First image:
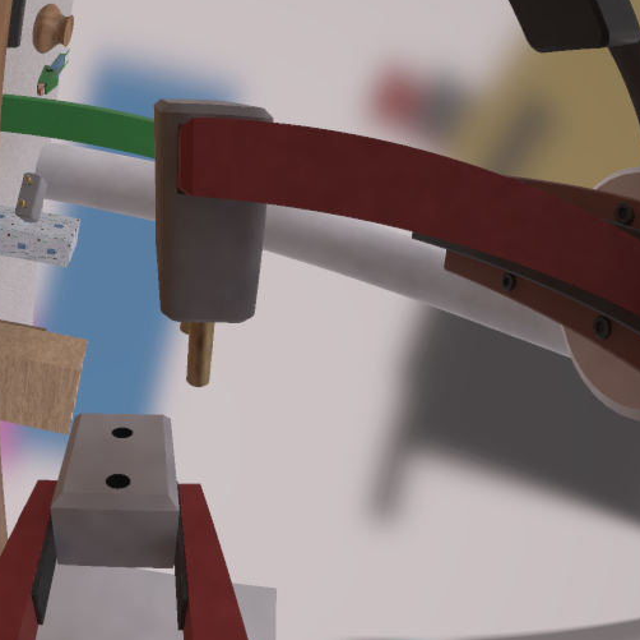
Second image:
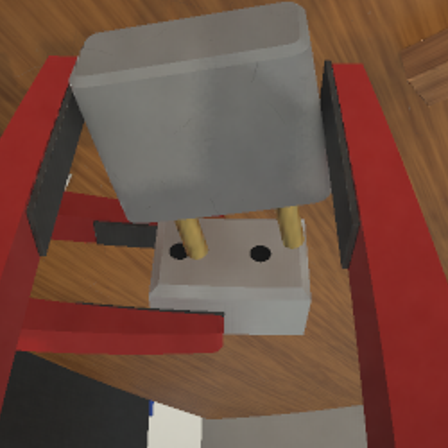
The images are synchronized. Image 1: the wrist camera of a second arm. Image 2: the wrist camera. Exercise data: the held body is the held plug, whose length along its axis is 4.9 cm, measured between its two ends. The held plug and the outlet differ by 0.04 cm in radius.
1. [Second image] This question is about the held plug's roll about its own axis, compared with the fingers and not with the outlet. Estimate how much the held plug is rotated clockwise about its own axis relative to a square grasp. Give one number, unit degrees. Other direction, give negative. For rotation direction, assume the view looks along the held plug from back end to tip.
0
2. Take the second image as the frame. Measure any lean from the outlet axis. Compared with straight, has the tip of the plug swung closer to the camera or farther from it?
closer
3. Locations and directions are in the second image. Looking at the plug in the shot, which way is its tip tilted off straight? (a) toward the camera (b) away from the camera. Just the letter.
a
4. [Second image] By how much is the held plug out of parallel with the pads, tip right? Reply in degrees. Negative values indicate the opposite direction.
12
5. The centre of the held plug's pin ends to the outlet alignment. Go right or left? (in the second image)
Left
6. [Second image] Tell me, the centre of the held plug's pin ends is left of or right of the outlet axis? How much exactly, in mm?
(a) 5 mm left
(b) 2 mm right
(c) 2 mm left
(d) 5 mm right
d
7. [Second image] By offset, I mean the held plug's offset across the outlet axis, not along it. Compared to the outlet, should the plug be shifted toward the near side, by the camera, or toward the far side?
Toward the far side, 15 mm.
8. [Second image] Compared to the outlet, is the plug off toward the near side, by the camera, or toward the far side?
Toward the near side, 15 mm.
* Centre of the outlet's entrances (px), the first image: (120, 455)
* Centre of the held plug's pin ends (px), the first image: (193, 354)
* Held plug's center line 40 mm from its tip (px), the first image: (202, 154)
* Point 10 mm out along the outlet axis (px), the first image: (120, 413)
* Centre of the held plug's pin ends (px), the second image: (245, 247)
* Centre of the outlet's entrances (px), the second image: (220, 252)
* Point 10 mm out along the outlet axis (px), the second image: (220, 226)
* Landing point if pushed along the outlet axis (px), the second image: (241, 305)
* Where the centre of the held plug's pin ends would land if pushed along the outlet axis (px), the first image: (186, 443)
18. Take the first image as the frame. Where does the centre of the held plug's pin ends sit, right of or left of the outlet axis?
Right
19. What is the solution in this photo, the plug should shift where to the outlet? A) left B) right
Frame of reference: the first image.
A
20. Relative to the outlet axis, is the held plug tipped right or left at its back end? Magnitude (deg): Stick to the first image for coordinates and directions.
Left, 1°
